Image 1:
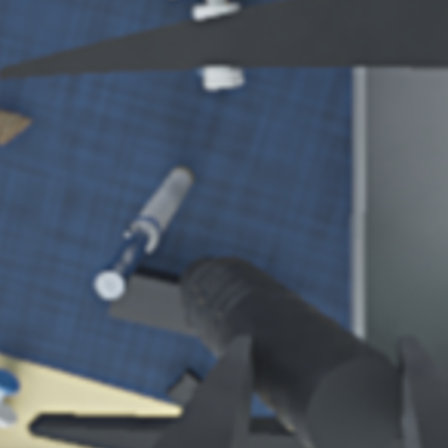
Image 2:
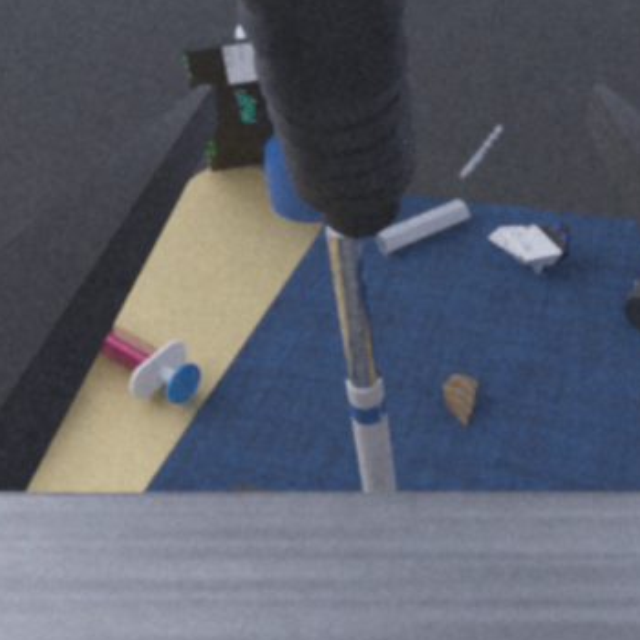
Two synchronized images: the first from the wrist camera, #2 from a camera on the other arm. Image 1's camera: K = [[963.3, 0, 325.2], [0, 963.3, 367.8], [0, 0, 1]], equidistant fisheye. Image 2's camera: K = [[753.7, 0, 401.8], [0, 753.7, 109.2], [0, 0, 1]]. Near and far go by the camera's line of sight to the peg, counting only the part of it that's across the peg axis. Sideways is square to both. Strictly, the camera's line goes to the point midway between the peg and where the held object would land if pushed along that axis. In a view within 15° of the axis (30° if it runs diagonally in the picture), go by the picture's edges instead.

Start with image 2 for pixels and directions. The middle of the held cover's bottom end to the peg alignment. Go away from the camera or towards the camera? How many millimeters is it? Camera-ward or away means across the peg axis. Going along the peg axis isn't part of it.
Away, 30 mm
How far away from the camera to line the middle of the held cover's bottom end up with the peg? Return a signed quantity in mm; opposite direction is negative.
+30
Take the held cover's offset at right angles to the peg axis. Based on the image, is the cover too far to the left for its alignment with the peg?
No
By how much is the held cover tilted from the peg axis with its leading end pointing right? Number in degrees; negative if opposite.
+2
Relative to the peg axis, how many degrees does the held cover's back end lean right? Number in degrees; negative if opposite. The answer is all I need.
-2
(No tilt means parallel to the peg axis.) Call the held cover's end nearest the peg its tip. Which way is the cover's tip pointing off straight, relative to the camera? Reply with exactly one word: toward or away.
away
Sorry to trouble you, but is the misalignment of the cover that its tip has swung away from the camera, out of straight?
Yes
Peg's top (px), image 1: (109, 285)
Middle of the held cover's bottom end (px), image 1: (206, 284)
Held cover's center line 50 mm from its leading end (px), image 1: (291, 355)
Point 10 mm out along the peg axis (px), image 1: (101, 297)
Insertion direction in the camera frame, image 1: [0.00, -0.39, 0.92]
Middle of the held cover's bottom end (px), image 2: (360, 203)
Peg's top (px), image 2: (342, 227)
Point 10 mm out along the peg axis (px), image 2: (336, 189)
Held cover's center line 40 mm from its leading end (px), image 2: (329, 42)
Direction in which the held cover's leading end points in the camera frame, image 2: [0.06, 0.62, 0.79]
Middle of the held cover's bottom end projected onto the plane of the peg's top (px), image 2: (375, 317)
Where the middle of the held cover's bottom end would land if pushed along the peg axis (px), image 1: (218, 253)
